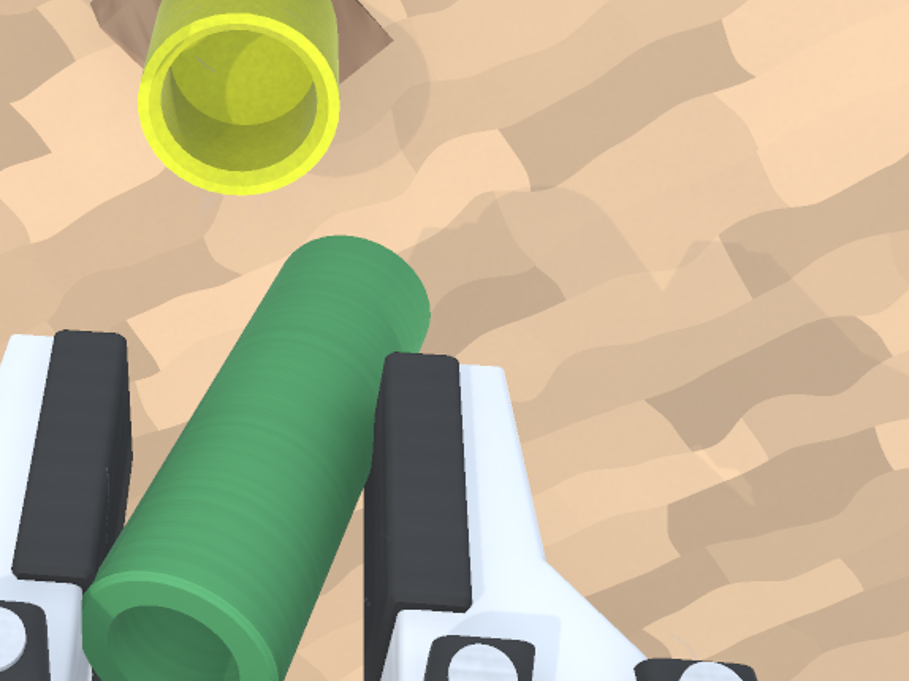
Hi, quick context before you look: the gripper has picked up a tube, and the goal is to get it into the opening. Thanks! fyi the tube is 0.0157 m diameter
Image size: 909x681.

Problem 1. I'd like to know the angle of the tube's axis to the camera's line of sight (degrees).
36°
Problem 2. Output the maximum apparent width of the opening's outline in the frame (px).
157 px
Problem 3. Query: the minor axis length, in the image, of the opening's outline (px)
141 px
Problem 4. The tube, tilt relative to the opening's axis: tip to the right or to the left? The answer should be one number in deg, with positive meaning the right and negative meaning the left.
17
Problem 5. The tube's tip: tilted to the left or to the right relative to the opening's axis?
right
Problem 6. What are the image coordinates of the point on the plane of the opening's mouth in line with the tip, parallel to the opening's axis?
[347, 179]
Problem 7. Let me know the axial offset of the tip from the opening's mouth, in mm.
25.1 mm
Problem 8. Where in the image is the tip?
[352, 304]
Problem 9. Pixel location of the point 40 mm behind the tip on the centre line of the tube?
[211, 581]
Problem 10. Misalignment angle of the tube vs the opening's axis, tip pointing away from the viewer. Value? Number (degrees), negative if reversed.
0
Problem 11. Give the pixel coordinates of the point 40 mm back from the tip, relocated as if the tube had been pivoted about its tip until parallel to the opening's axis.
[363, 607]
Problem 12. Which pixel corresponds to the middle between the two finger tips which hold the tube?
[251, 407]
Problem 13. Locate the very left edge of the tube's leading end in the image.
[277, 289]
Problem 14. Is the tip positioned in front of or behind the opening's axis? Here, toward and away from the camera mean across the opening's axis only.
behind
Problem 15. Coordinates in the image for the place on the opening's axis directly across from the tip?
[225, 224]
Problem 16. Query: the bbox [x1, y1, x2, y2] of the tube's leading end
[277, 235, 430, 369]
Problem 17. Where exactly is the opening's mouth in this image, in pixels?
[238, 107]
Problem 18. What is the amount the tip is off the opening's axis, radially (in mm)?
15.4 mm
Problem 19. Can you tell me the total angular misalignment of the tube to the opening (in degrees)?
17°
